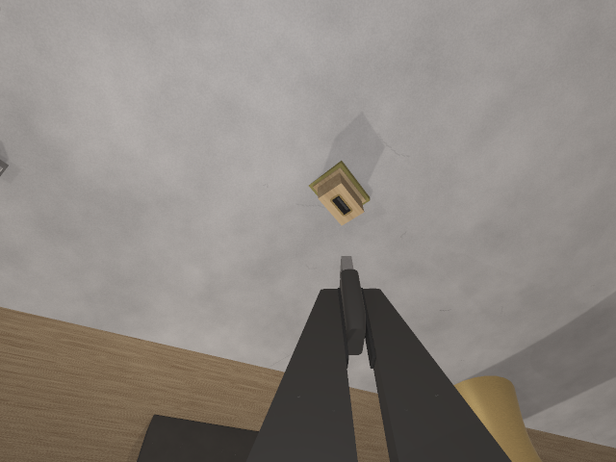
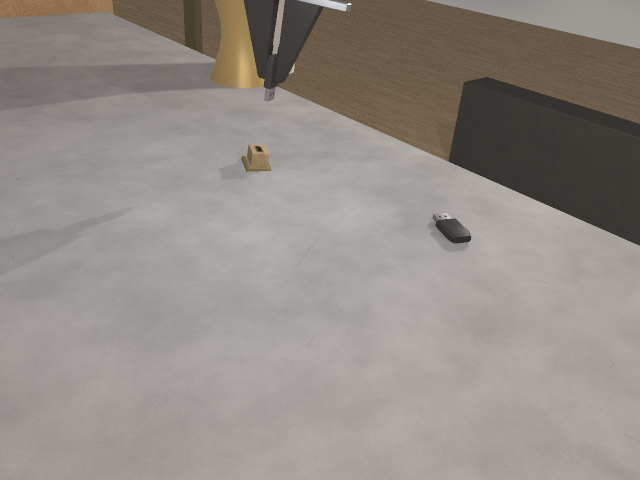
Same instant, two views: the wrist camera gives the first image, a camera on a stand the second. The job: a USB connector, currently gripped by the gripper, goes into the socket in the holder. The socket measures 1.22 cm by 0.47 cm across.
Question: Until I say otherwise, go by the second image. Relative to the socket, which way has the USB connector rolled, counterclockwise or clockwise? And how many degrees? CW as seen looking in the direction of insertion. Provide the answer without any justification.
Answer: clockwise, 37.9°
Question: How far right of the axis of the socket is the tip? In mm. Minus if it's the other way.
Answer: 2.8
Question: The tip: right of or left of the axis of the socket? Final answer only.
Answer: right
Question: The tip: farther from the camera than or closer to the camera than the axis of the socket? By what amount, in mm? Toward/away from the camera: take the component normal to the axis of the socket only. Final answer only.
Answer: farther, 1.8 mm
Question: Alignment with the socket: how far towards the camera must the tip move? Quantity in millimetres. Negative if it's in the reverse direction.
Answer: 1.8
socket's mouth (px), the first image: [341, 205]
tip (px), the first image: [345, 265]
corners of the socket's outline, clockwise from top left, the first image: [331, 200], [338, 195], [351, 210], [344, 214]
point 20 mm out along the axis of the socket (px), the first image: [344, 225]
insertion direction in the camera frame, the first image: [0.01, -0.58, 0.81]
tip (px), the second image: [268, 99]
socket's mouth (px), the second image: [258, 149]
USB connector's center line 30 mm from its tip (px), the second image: [273, 66]
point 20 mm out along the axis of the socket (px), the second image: [261, 128]
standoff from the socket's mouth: 47.4 mm
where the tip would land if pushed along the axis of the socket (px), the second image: [261, 148]
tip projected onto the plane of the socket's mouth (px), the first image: [338, 209]
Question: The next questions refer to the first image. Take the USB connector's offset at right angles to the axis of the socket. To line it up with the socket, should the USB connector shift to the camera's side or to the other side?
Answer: the camera's side
